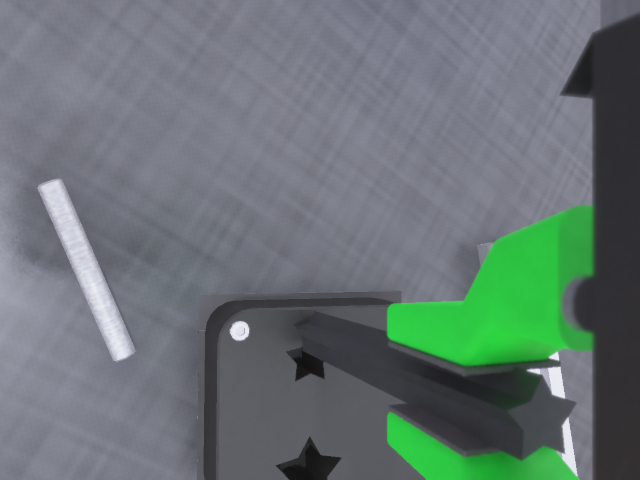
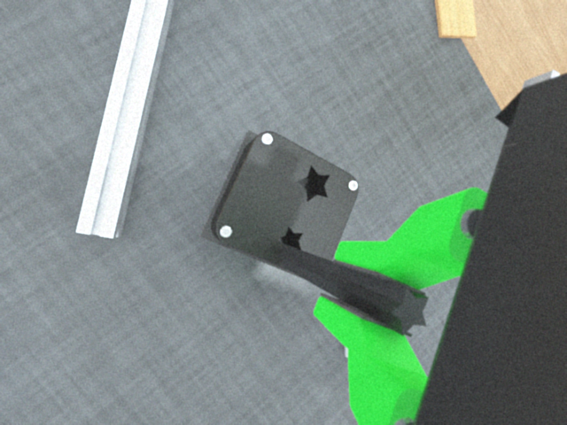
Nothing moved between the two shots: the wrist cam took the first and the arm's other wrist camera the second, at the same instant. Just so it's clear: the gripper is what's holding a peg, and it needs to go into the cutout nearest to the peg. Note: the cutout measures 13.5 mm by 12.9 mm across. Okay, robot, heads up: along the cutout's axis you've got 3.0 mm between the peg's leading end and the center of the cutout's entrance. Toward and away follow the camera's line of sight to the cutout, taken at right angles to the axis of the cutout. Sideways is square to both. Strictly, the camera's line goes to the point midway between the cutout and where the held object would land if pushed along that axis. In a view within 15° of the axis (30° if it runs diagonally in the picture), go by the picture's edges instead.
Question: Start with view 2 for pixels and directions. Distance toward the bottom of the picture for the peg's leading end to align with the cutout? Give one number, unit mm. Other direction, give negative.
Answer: -8

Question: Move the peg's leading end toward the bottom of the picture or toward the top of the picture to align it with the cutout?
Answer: Up

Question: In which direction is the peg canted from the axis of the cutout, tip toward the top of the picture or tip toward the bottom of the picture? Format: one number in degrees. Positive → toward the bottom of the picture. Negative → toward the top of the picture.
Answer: -1

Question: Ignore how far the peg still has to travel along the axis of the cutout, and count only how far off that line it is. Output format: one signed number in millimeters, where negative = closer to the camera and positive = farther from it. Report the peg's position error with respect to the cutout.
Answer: -1

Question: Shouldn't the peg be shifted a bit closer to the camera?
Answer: No
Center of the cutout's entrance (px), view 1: (310, 358)
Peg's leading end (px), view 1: (314, 332)
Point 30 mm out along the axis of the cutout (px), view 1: (354, 385)
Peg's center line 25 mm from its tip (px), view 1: (351, 346)
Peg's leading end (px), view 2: (287, 255)
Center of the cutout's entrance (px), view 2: (291, 240)
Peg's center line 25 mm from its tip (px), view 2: (307, 264)
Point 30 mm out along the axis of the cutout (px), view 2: (317, 246)
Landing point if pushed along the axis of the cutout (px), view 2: (285, 255)
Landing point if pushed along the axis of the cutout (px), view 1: (310, 330)

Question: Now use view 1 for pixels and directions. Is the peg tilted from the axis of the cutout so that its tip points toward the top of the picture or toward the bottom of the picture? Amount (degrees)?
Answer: 1° down
